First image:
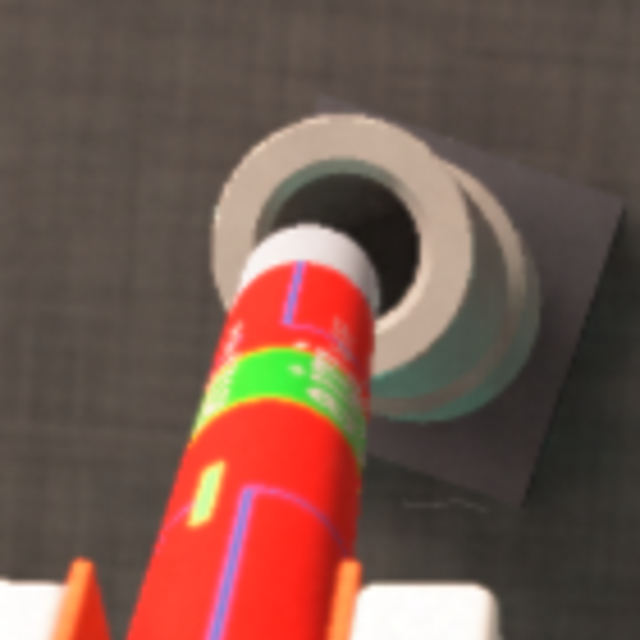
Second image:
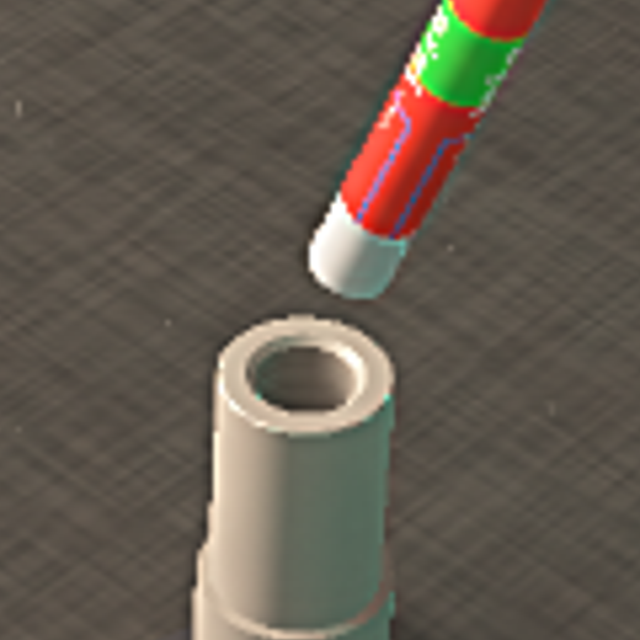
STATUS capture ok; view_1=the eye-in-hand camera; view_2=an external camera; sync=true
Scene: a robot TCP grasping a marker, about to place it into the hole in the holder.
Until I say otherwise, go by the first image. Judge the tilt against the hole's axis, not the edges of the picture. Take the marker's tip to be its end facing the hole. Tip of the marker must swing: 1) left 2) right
2

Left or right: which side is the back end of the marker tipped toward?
Right

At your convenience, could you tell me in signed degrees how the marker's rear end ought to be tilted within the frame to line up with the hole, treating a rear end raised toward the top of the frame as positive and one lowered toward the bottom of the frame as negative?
+18°

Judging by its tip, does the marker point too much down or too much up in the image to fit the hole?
up

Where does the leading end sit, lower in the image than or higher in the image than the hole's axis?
Lower

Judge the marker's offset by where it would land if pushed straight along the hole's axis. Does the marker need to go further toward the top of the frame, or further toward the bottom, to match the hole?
Further toward the top

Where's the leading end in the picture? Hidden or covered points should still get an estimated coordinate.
(311, 291)

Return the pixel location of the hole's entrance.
(342, 249)

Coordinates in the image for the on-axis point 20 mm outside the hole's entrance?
(310, 227)

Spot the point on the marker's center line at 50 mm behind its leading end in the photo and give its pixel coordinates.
(277, 457)

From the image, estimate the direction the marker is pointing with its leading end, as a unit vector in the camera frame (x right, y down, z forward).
[-0.10, -0.39, 0.92]

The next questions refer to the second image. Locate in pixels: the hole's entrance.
(305, 373)

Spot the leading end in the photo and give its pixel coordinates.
(346, 270)

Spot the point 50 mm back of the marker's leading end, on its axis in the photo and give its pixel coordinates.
(474, 37)

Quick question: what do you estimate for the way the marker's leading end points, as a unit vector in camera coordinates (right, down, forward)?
[-0.36, 0.70, 0.62]

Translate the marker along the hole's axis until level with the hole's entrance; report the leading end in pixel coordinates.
(339, 389)

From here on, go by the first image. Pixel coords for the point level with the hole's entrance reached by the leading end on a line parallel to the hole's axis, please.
(347, 310)
